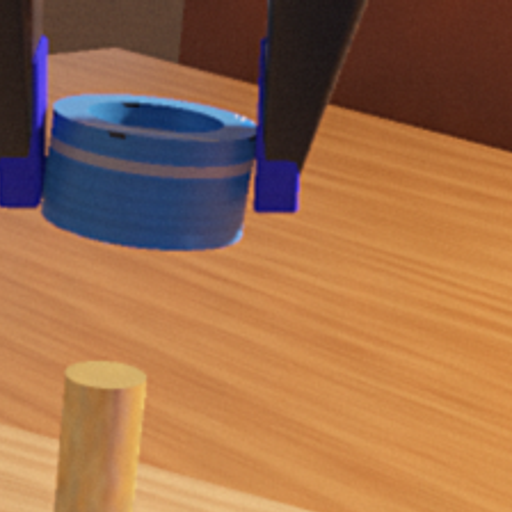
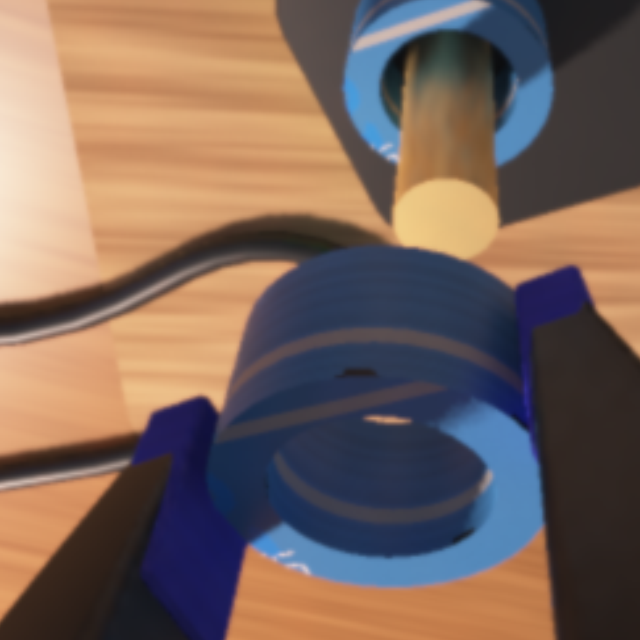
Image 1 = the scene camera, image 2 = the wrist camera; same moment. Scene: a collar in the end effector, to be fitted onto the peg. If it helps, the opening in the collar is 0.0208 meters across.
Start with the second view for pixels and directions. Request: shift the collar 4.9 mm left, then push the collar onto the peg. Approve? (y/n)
No. That move goes the wrong way. Swing the collar's tail end 2.3° to the near side, pivoting on its leading end. Shift the collar 4.9 mm right. Then push it straight on.
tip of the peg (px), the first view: (105, 374)
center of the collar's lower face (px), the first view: (140, 223)
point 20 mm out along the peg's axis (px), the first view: (116, 254)
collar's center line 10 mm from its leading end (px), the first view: (149, 159)
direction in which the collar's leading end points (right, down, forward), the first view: [-0.09, 0.91, 0.40]
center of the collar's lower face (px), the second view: (396, 357)
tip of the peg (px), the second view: (446, 221)
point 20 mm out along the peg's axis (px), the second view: (443, 332)
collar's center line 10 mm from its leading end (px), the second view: (387, 434)
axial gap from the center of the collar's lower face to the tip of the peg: 26.5 mm
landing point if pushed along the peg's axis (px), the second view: (407, 204)
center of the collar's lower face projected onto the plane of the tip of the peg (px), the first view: (124, 385)
